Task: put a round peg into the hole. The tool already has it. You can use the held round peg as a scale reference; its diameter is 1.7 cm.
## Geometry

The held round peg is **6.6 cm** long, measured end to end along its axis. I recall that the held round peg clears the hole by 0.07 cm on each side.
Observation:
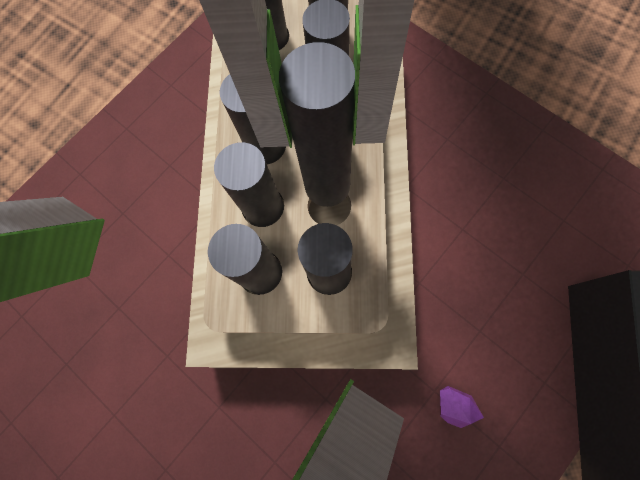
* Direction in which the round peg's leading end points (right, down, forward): [0.05, 0.25, 0.97]
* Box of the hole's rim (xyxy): [307, 185, 351, 226]
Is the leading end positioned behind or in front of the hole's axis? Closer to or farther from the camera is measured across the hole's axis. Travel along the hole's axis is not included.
Behind
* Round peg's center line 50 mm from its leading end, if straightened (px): [320, 112]
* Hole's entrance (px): [329, 205]
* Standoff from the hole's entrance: 20 mm
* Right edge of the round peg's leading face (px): [350, 182]
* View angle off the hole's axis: 19°
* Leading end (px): [327, 185]
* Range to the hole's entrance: 17.6 cm
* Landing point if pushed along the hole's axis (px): [329, 203]
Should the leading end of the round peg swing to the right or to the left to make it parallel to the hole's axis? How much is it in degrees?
0°
